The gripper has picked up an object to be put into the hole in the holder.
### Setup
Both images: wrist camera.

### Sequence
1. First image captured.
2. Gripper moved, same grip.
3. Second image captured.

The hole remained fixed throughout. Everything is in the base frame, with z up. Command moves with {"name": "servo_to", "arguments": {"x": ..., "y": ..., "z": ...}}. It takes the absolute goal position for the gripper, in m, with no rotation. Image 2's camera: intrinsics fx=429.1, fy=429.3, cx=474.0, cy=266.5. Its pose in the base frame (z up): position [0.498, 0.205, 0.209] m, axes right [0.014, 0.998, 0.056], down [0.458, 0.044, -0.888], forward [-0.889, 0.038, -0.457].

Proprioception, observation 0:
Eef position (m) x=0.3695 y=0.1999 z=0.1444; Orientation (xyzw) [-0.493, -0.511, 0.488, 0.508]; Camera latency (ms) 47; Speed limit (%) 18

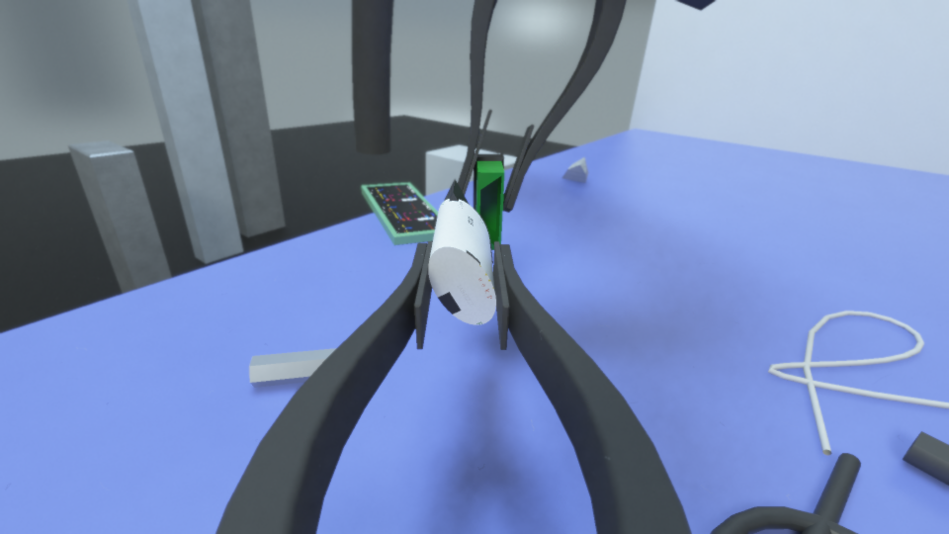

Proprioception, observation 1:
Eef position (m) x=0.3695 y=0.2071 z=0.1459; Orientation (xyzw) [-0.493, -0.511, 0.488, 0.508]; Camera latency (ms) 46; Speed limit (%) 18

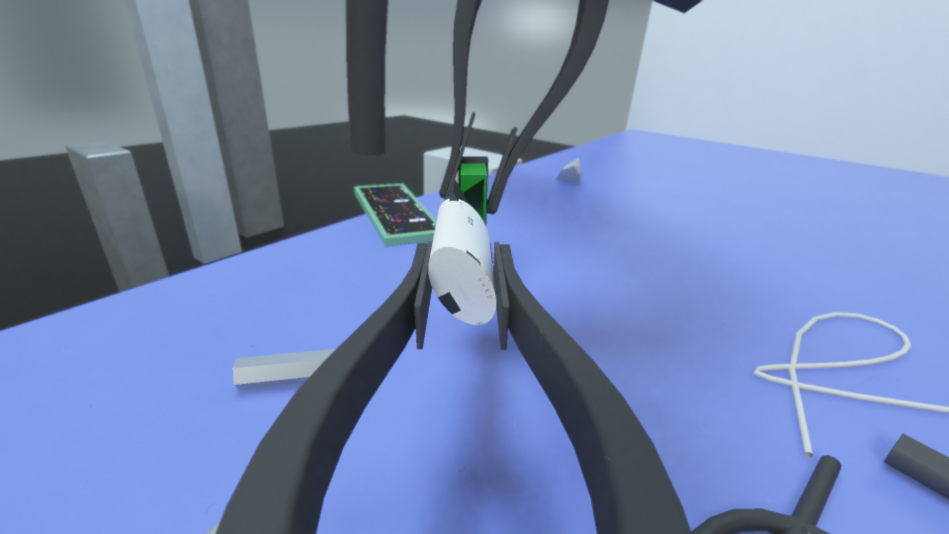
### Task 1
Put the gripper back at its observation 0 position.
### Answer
{"name": "servo_to", "arguments": {"x": 0.3695, "y": 0.1999, "z": 0.1444}}

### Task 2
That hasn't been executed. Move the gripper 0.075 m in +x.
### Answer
{"name": "servo_to", "arguments": {"x": 0.4445, "y": 0.2071, "z": 0.1459}}

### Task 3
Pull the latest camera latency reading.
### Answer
46 ms
